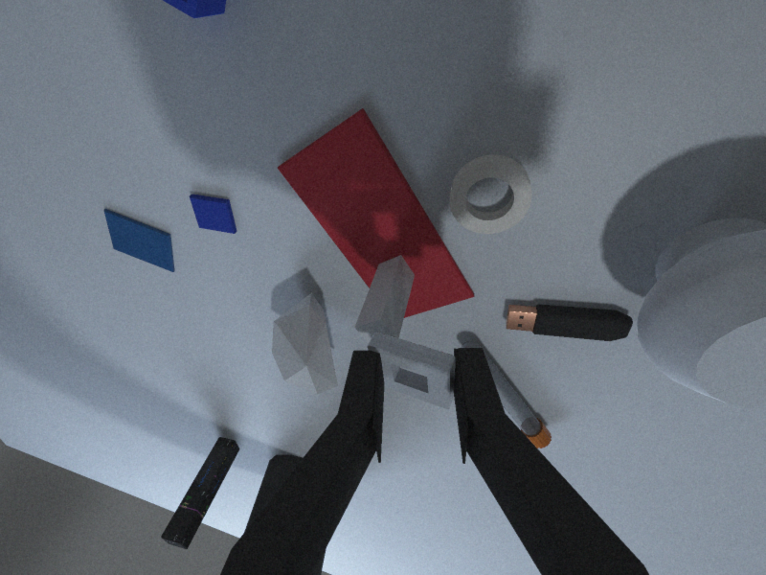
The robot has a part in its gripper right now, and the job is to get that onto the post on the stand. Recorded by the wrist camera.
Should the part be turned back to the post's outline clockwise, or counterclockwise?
counterclockwise
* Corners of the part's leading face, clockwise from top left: (373, 330), (455, 355), (454, 395), (384, 371)
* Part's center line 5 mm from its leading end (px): (410, 376)
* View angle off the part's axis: 64°
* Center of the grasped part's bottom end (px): (415, 364)

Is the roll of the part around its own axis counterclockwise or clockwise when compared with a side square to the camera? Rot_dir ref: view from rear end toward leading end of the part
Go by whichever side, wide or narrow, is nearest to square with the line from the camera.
Counterclockwise
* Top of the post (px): (376, 334)
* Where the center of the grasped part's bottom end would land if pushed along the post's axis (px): (421, 336)

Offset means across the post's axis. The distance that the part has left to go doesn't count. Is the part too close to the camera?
Yes.
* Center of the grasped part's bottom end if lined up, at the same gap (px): (367, 360)

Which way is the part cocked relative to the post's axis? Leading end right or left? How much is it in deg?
10° right

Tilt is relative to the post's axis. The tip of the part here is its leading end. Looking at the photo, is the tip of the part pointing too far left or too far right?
It's pointing too far right.
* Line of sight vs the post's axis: 49°

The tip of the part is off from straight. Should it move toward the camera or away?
away
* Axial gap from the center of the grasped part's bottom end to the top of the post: 12.9 mm
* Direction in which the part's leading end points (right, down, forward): [0.42, -0.72, 0.56]
